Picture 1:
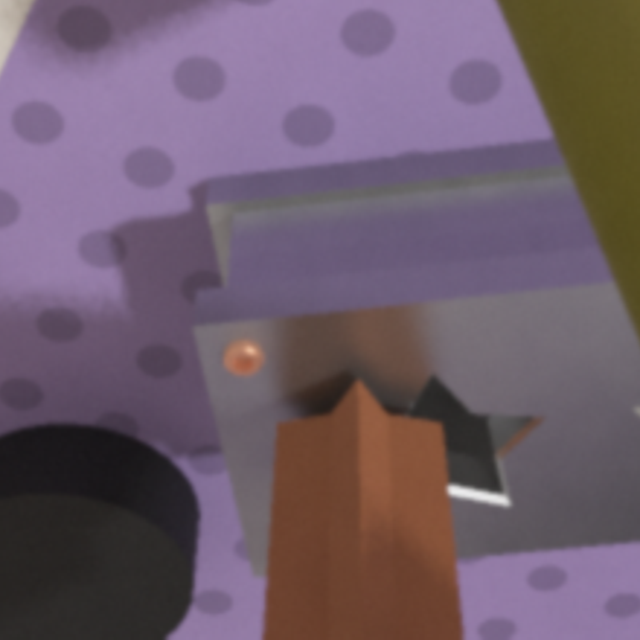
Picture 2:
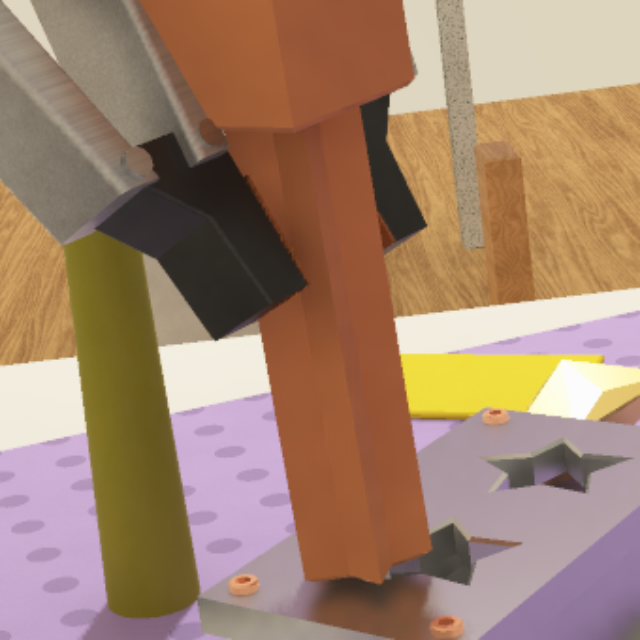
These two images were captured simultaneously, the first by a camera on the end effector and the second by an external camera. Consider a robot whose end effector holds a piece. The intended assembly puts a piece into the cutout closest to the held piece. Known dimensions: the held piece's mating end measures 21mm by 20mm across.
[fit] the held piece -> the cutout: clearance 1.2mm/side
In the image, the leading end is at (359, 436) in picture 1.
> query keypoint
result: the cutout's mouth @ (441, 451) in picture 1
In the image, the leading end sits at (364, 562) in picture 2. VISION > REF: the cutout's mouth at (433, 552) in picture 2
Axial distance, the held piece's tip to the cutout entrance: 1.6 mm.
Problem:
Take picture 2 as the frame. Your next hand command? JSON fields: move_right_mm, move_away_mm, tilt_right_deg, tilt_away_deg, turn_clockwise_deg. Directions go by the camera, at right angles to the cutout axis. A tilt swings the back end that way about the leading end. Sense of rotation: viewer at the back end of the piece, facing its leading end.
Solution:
{"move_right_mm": 11.2, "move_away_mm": 4.7, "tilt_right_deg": 3, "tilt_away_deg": 1, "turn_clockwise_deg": -6}
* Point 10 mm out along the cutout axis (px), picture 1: (451, 521)
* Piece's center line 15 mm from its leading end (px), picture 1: (361, 543)
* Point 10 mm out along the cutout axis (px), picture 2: (427, 494)
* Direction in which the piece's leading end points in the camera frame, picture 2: [0.18, 0.96, 0.23]
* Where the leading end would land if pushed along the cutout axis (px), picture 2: (365, 571)
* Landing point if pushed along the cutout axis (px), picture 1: (358, 426)
